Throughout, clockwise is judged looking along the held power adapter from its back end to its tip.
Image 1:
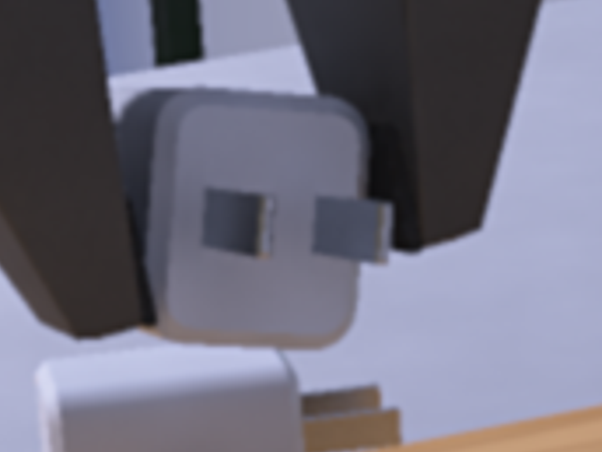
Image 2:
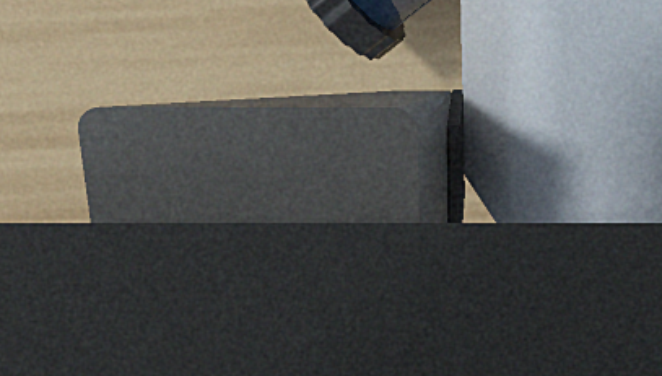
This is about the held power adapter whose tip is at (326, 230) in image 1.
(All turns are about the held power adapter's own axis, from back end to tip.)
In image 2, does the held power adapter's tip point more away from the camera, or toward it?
Away
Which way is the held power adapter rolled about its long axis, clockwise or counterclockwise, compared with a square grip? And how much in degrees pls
Counterclockwise, 17.8°
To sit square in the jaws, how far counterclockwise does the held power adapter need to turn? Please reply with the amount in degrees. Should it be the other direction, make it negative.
-17.8
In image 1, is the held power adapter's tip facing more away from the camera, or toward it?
Toward
